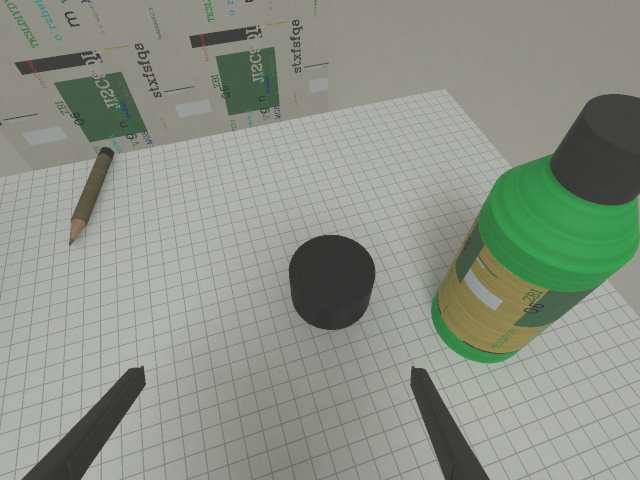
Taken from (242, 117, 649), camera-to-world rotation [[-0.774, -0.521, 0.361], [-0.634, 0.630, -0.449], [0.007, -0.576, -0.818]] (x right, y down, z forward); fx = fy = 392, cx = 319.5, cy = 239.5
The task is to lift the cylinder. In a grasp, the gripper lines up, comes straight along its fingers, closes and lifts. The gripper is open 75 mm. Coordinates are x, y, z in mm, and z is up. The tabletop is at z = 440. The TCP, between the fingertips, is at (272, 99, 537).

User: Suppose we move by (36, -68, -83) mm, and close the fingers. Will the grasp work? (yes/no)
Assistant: yes

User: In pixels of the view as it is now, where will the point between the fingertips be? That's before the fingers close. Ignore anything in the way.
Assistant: (324, 283)
